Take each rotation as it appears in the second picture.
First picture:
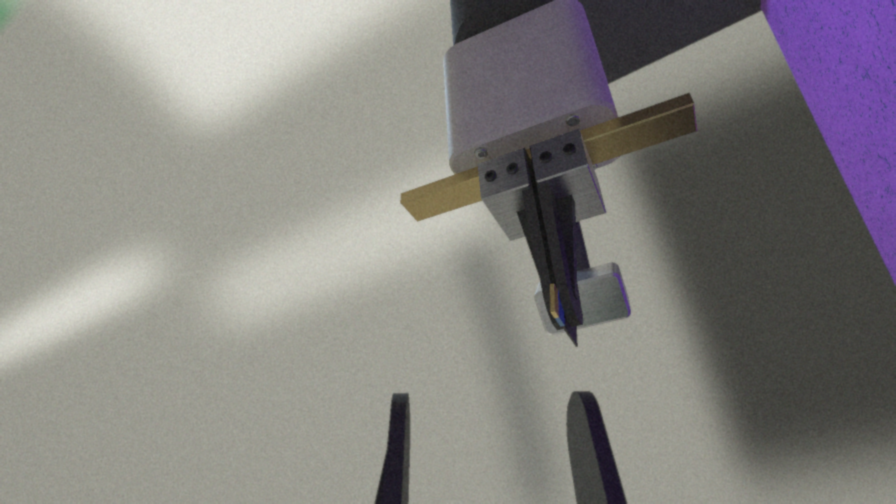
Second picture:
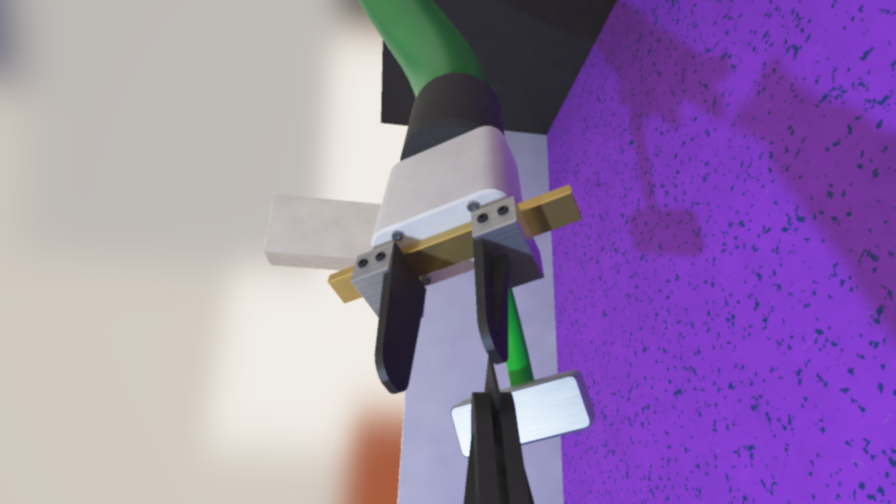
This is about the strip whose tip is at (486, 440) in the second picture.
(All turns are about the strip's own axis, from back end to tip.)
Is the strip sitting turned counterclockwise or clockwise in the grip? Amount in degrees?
7° counterclockwise
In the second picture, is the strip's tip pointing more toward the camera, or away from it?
Away
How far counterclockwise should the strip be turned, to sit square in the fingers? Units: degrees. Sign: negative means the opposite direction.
-7
